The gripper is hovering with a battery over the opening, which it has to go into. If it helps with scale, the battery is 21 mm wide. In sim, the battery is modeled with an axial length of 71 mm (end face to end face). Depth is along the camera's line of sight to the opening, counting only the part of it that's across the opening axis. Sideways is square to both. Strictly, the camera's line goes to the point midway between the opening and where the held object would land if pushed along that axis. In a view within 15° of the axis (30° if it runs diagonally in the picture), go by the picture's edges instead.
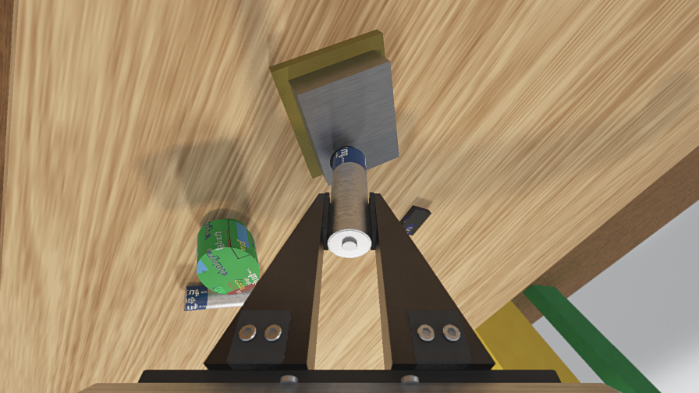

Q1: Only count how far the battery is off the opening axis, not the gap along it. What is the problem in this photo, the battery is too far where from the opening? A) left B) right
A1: B
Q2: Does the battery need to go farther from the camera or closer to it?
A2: Farther from the camera, by 3 mm.
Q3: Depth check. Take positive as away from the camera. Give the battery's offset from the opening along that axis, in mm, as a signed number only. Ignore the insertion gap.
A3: -3
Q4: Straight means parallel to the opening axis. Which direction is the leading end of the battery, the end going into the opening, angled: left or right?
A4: right
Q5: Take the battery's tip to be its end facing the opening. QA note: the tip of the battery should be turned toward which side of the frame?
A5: Left
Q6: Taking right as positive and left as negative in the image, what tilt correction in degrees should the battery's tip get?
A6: -18°
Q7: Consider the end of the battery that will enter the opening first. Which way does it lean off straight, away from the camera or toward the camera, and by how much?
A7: Away from the camera, 11°
